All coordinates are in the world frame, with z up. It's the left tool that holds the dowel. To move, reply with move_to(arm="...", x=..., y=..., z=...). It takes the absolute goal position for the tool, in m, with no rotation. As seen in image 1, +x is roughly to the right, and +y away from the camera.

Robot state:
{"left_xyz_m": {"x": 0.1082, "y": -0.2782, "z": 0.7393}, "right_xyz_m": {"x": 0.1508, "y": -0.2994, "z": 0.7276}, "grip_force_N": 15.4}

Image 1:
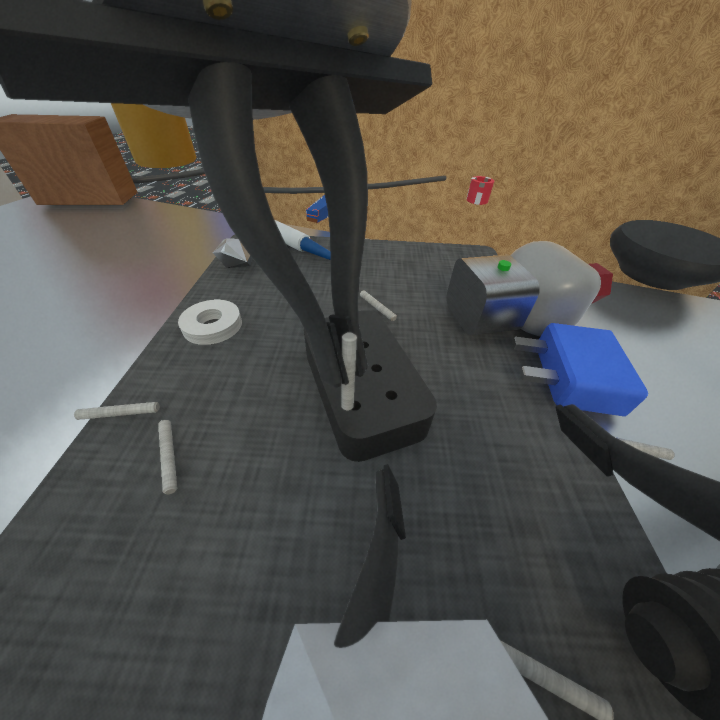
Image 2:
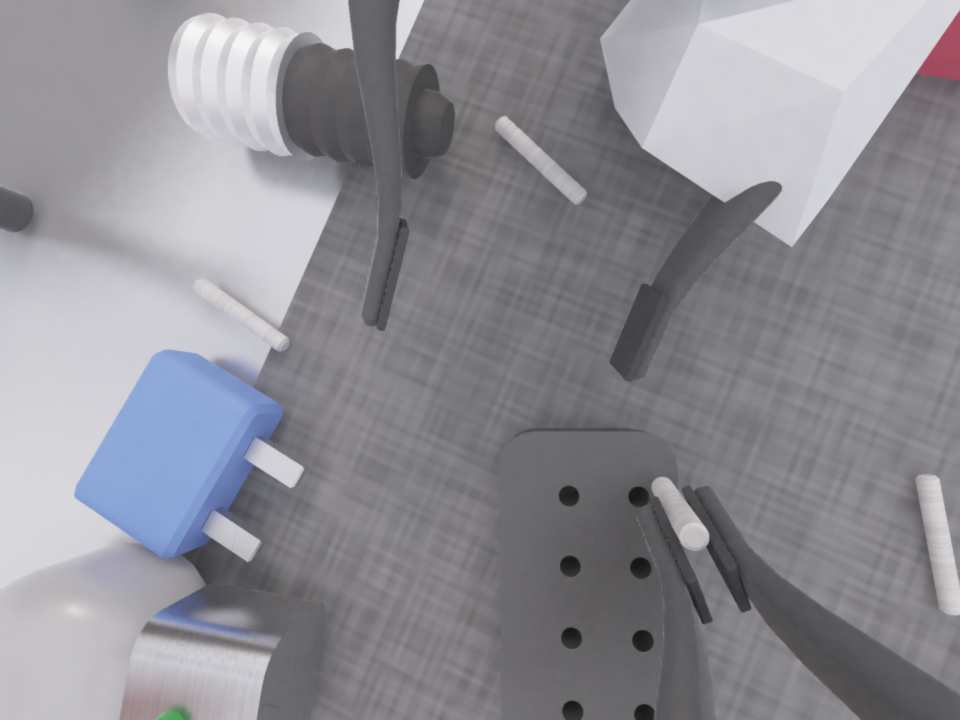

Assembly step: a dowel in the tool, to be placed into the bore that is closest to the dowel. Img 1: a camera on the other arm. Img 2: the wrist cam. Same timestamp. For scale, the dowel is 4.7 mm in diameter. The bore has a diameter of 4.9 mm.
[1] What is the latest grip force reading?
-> 15.4 N

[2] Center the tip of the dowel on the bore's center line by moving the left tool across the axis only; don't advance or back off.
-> move_to(arm="left", x=0.1112, y=-0.2738, z=0.7393)
